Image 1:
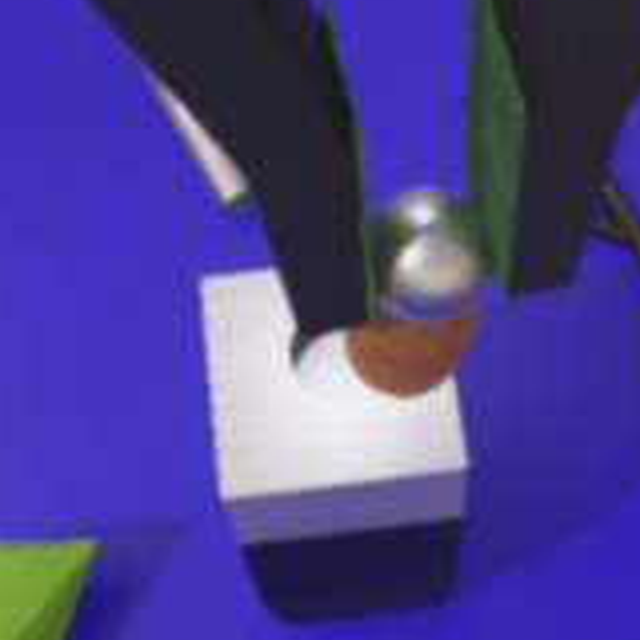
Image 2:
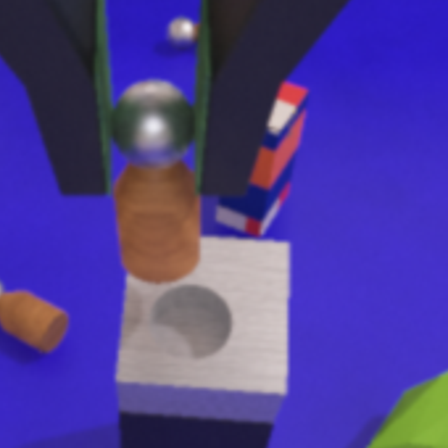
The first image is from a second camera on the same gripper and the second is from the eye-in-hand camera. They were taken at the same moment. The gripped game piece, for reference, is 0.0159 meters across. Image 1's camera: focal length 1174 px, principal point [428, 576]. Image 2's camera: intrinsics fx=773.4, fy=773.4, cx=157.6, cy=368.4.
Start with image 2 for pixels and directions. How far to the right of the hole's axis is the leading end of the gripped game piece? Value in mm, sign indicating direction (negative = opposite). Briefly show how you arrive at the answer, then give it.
Leading end at [160, 255], hole at [190, 321]
Gap along the axis ≈ 13.3 mm
Pushed straight in, it lands at [160, 288]
Its miss has a component of 32.1 px to the left
Scale that way ≈ 4.69 px/mm
Offset = 32.1 / 4.69 = 6.8 mm
Final answer: -6.8
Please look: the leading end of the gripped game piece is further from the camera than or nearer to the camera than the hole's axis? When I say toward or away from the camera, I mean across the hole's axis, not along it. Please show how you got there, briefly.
Image 2: leading end at [160, 255], hole at [190, 321]
Image 1: leading end at [402, 342], hole at [348, 349]
Let g be the gap along the axis, d the offset away from image 2's camera, and s the offset to the right in image 2
s ≈ -6.8 mm
In image 2 it looks 12.4 mm out along the axis: 0.44 g + 0.9 d + 0.04 s = 12.4
In image 1 it looks 0.3 mm out along the axis: 0.49 g - 0.87 d - 0.04 s = 0.3
Solving: g = 13.4 mm, d = 7.5 mm
Final answer: Further
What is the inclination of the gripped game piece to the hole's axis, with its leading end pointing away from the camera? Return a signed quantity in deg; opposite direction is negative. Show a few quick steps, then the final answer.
Leading end at [160, 255]
30 mm back along its center line: [153, 130]
If it were straight, that would be at [162, 160]
The difference has a component of 33.2 px further from the camera
At about 4.91 px/mm, that's 33.2 / 4.91 = 6.8 mm
Its tail end leans asin(6.8 / 30) = 13° that way, so its leading end points nearer to the camera
Final answer: -13
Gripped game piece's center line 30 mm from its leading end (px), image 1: [425, 258]
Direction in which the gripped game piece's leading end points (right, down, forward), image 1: [-0.11, 0.11, 0.99]
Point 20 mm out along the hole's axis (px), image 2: [195, 274]
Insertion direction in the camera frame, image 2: [0.00, 0.38, 0.92]
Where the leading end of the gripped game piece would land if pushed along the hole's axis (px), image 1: [402, 388]
